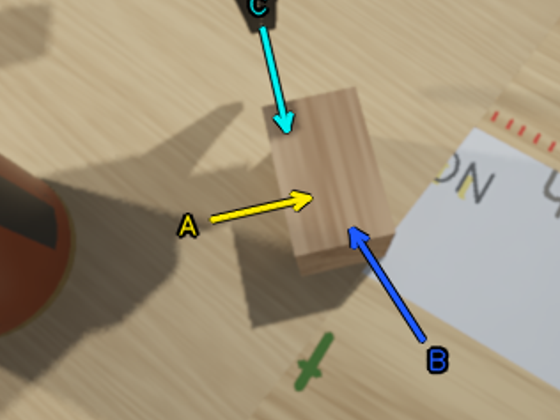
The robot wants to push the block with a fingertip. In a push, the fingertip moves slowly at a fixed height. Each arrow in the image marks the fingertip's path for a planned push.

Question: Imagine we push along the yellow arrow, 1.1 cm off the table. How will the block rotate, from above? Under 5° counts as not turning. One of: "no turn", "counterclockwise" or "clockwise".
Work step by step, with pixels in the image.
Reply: The push goes from (212, 219) to (308, 197).
In the image, it goes mostly right.
The center of mass is at (327, 186). Projected to the push's height, it's at (327, 193).
The push's line passes through the center of mass.
Pushing right, through the center of mass, slides it with almost no turn.
Answer: no turn
